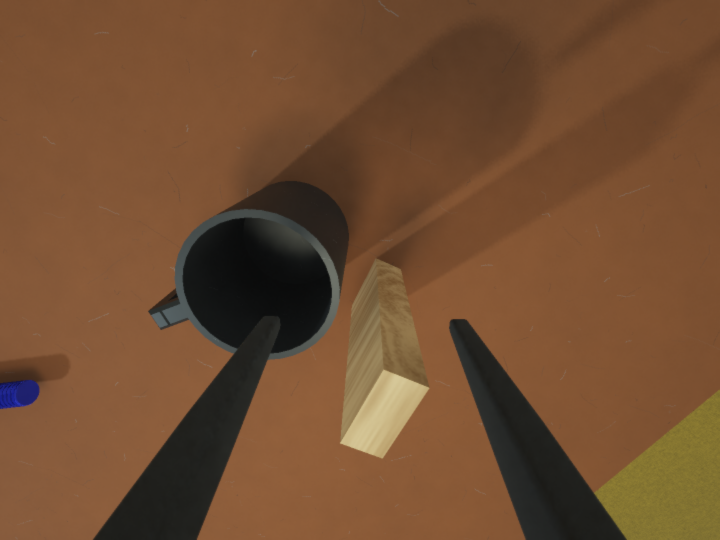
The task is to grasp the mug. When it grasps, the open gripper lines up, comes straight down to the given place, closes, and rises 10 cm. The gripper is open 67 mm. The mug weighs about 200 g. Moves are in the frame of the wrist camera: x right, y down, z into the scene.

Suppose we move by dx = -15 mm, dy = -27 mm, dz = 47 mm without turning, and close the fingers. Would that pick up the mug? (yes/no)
yes

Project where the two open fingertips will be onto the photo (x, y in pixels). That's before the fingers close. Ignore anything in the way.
[271, 258] and [397, 260]
